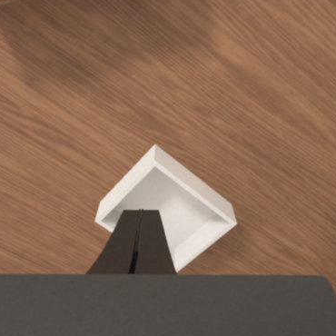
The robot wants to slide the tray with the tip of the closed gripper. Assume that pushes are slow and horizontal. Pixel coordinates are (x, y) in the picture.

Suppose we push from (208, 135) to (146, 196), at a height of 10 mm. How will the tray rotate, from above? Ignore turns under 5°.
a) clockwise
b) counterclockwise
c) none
b
